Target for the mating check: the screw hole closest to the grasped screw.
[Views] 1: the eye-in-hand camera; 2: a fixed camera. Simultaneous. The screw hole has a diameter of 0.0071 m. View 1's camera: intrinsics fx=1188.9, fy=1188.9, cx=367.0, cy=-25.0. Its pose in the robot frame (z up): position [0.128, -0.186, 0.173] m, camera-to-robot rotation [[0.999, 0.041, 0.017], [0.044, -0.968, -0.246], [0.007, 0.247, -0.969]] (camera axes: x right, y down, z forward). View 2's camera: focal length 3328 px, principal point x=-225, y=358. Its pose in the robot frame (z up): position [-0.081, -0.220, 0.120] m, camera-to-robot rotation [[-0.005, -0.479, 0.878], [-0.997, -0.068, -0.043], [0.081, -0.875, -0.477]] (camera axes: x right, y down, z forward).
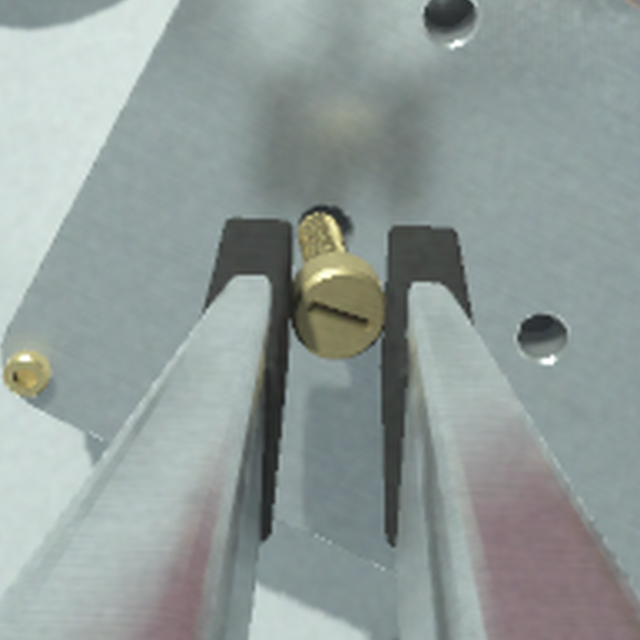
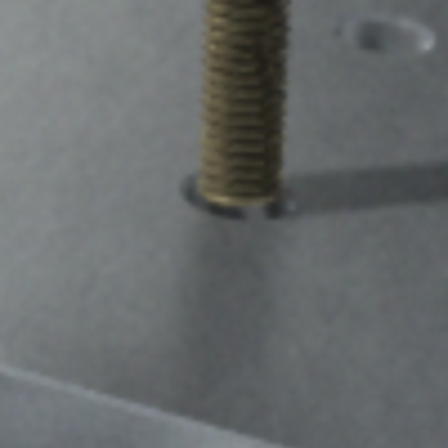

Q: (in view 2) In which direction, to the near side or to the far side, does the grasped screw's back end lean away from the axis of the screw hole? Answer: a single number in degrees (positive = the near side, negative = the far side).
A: -6
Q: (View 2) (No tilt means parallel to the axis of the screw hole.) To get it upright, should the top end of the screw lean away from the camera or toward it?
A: toward
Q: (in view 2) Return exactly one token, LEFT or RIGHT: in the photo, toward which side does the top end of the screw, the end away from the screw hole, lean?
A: LEFT
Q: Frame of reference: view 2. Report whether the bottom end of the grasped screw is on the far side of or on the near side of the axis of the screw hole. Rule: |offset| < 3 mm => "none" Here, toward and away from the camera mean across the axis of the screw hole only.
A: none
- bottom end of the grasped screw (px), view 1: x=318, y=233
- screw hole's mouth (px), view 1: x=325, y=231
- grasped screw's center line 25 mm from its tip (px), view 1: x=339, y=311
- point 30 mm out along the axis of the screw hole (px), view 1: x=318, y=351
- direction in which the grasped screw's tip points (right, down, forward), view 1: [-0.13, -0.16, 0.98]
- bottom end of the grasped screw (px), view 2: x=240, y=193
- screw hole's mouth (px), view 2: x=237, y=194
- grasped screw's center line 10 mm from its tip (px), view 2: x=245, y=53
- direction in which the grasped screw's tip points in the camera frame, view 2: [0.02, 0.93, 0.37]
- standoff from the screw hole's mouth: 0.6 mm
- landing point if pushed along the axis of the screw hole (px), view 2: x=239, y=200
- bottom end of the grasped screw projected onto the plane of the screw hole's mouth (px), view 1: x=319, y=231
